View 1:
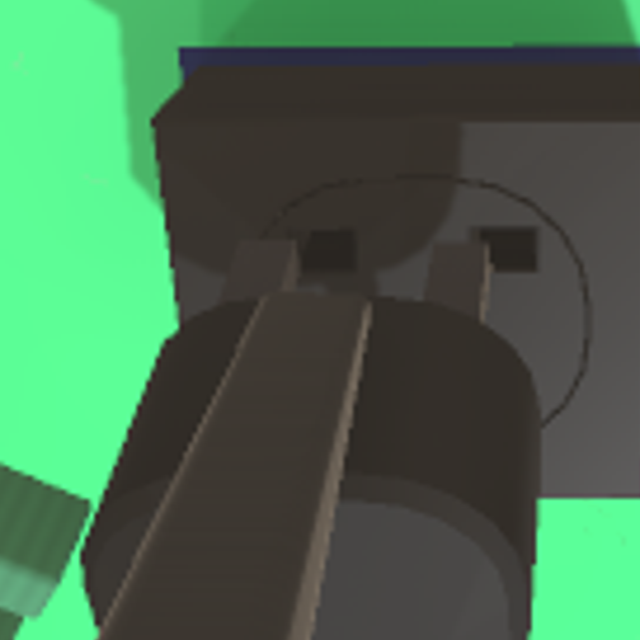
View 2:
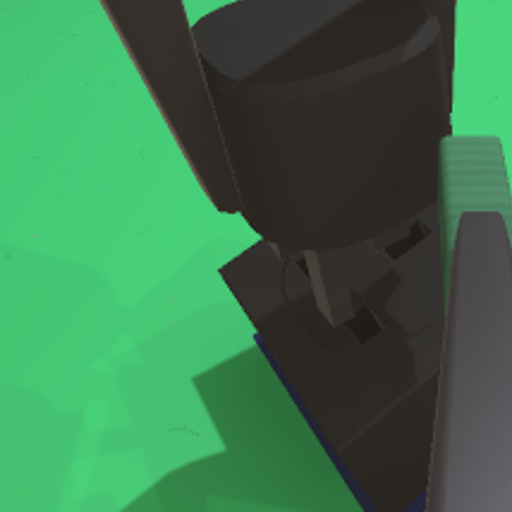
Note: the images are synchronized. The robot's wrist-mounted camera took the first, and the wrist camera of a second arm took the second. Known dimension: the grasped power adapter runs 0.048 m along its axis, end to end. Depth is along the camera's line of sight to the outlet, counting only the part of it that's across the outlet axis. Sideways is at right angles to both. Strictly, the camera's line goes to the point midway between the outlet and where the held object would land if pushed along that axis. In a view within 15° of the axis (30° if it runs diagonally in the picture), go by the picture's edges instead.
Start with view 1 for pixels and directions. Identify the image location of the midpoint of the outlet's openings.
[417, 321]

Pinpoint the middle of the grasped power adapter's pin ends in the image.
[375, 318]

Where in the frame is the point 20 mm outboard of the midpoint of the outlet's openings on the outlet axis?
[398, 394]

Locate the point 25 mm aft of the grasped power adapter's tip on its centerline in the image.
[343, 463]

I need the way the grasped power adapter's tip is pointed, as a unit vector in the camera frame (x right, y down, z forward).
[0.00, -0.61, 0.79]

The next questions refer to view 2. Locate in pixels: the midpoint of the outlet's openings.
[375, 261]

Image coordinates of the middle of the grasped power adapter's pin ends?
[354, 257]

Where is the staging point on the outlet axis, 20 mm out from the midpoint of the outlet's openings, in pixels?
[337, 190]

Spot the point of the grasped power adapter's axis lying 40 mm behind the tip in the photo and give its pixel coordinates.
[313, 66]

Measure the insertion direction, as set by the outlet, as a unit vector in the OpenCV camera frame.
[0.33, 0.75, 0.57]

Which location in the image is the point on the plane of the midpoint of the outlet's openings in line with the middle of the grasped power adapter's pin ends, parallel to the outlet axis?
[369, 284]

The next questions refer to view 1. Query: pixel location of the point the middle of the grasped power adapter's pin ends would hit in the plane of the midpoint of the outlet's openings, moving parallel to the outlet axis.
[383, 292]

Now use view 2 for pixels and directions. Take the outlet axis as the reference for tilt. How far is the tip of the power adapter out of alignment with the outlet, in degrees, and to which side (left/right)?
13 degrees, left

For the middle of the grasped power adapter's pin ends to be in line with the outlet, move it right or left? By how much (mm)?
right, 3 mm

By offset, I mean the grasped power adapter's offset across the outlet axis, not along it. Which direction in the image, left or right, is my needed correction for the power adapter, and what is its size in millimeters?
Right, 3 mm

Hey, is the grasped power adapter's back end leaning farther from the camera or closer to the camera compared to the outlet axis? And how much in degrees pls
farther, 1°

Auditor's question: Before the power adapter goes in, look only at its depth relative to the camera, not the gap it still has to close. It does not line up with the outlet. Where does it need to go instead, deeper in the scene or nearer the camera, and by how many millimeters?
Deeper in the scene, 5 mm
